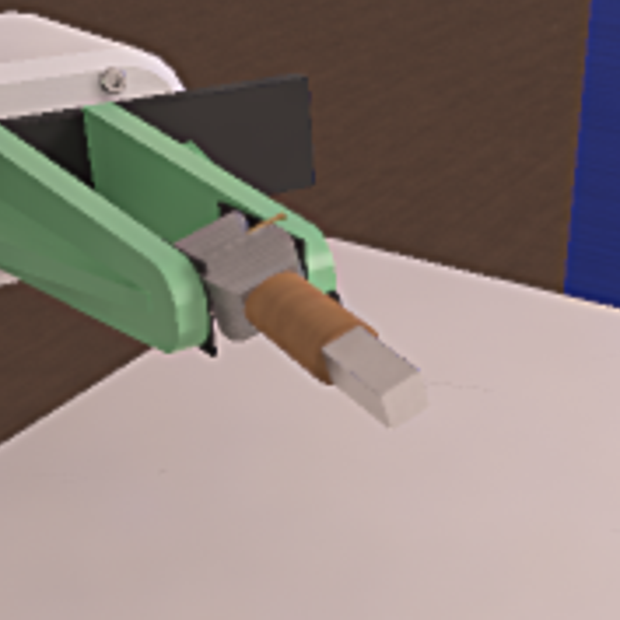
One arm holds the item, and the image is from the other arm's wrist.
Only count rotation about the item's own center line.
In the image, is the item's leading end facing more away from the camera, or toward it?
toward

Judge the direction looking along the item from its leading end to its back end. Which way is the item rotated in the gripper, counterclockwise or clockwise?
counterclockwise

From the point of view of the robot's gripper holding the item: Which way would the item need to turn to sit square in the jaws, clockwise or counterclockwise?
counterclockwise

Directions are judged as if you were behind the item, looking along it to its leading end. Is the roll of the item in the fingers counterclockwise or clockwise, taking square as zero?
clockwise
